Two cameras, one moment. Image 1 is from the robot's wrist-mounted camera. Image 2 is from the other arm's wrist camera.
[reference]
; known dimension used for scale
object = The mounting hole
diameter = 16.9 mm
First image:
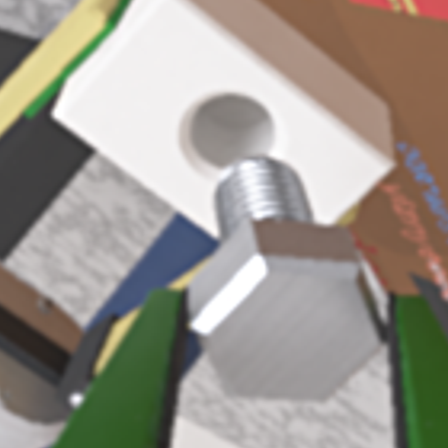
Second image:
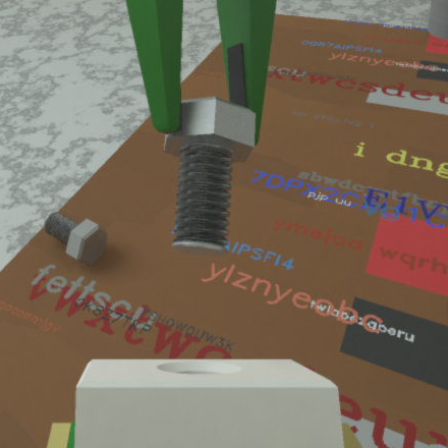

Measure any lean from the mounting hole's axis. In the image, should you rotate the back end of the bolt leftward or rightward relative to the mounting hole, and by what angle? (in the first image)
Leftward, 9.3°

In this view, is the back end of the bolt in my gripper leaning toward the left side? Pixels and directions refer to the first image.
No

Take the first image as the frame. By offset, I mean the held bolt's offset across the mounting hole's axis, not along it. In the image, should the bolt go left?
Yes

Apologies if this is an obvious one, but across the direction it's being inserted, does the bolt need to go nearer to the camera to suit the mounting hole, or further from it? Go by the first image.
further

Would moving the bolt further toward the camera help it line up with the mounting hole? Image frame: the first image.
No

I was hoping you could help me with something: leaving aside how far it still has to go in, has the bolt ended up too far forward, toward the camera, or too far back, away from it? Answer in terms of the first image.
forward
